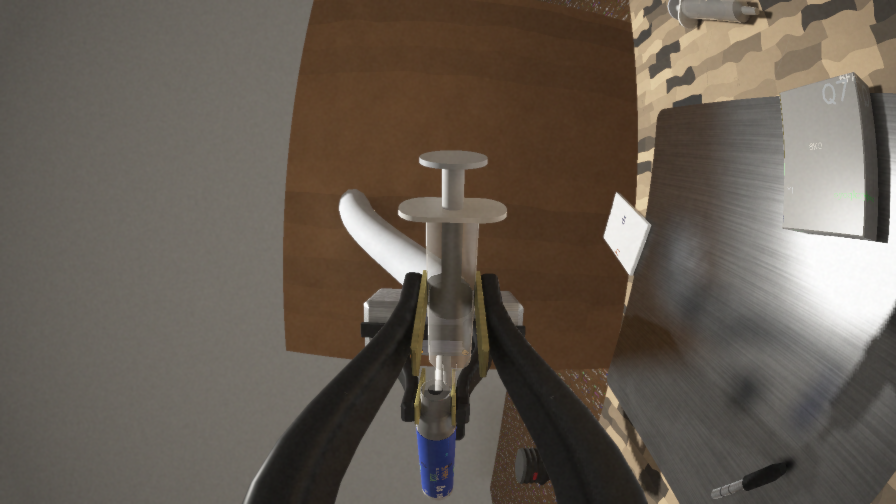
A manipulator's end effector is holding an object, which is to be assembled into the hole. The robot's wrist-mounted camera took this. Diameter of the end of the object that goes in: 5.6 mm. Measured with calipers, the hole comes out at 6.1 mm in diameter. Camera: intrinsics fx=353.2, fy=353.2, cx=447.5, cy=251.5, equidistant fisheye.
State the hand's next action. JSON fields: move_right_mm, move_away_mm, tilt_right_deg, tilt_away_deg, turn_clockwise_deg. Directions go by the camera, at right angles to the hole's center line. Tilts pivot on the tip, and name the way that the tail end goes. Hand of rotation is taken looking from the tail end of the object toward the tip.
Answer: {"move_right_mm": -5.6, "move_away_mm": -0.6, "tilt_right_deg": 0, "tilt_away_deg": 1, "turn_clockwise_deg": 0}
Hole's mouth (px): (435, 389)
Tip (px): (449, 381)
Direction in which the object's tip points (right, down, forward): [-0.01, 0.89, 0.45]
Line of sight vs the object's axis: 42 degrees
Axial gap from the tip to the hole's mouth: 4.2 mm
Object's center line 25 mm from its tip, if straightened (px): (450, 335)
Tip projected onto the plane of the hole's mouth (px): (449, 388)
